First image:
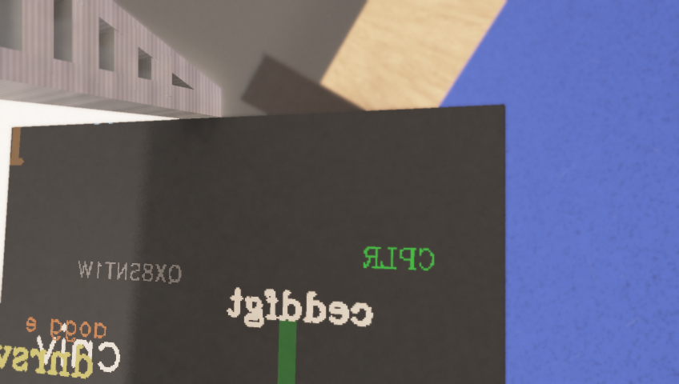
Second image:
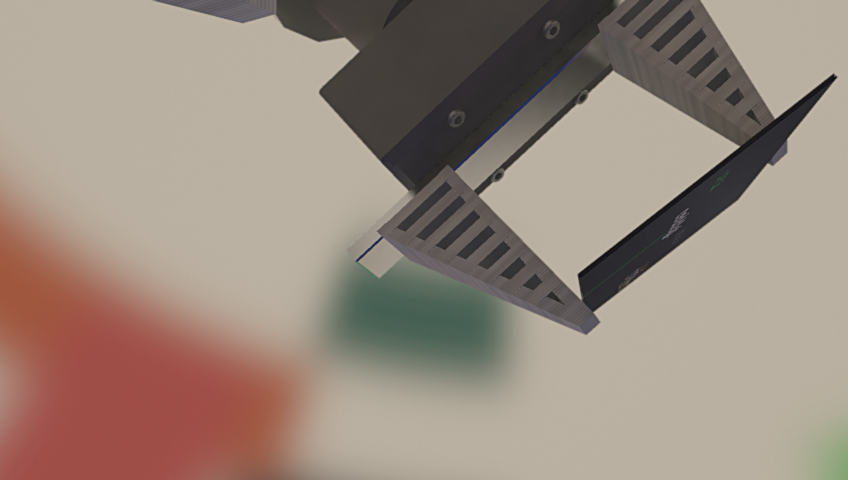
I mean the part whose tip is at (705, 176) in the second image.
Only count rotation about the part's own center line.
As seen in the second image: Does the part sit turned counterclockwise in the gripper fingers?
no
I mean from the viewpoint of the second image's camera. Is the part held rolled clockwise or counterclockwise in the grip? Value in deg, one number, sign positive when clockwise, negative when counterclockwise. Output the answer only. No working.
+4
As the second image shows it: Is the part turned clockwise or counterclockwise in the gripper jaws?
clockwise
